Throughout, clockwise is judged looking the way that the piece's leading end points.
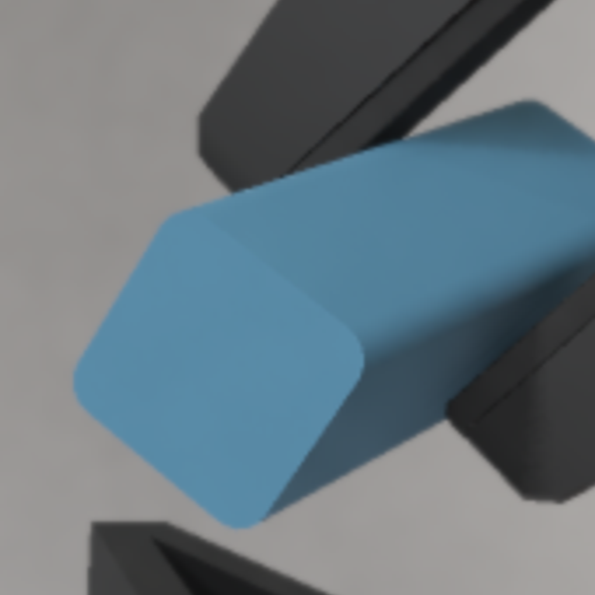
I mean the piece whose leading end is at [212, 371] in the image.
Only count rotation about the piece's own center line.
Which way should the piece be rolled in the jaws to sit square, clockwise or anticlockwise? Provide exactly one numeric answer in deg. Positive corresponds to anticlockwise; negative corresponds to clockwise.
9
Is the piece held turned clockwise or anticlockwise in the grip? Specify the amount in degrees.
Clockwise, 9°
